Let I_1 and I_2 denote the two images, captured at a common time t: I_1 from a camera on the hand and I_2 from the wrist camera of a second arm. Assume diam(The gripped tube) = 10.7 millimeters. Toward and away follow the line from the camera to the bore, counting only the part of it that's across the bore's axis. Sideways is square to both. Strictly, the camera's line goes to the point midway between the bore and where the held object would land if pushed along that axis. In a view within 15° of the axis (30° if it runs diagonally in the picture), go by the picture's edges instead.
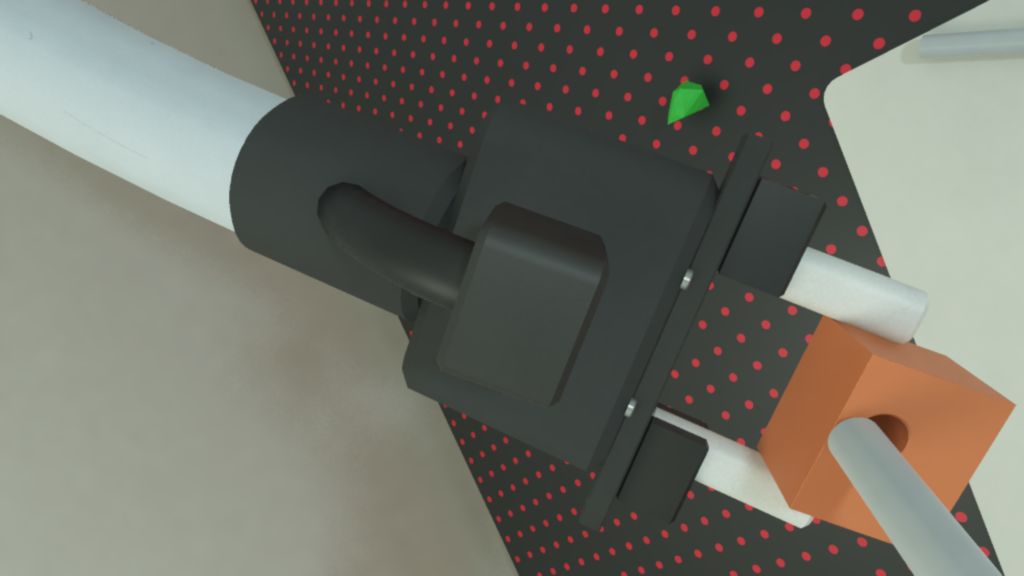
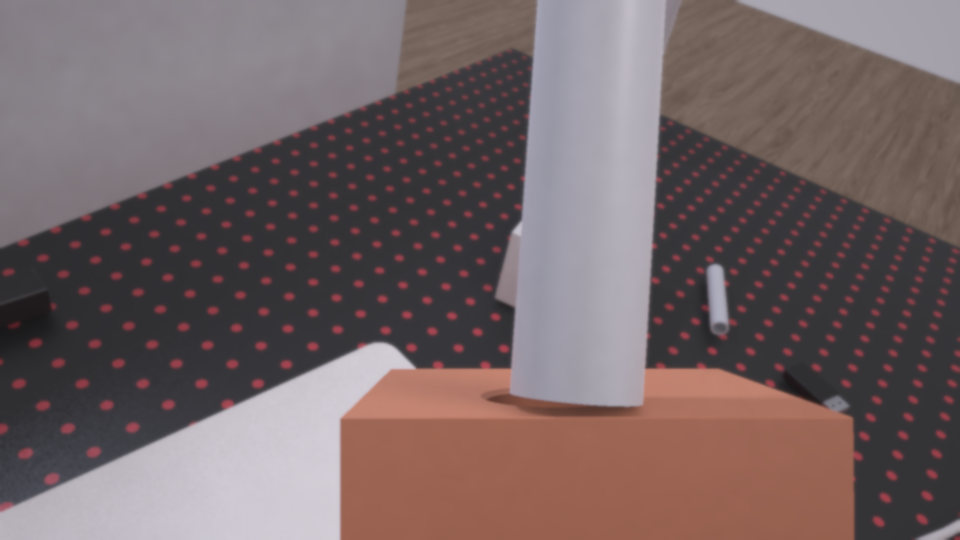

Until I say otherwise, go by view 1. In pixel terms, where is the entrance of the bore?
[881, 439]
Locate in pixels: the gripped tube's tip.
[854, 439]
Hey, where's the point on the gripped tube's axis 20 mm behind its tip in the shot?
[901, 502]
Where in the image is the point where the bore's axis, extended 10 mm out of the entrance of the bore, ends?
[904, 464]
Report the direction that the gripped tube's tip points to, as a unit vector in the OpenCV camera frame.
[0.03, -0.37, 0.93]
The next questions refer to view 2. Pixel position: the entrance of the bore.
[548, 396]
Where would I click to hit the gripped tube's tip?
[575, 398]
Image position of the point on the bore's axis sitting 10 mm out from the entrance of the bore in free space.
[547, 282]
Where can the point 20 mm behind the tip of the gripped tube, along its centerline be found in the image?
[591, 155]
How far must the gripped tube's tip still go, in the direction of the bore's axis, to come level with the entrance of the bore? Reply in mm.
0.7 mm
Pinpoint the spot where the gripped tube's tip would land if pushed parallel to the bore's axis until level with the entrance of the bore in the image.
[575, 406]
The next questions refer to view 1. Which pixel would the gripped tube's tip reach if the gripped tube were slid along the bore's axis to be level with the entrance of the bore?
[853, 437]
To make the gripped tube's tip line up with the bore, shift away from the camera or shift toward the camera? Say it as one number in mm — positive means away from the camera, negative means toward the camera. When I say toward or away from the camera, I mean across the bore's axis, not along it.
4.1
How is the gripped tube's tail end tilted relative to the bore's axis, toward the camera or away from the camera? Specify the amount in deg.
6° away
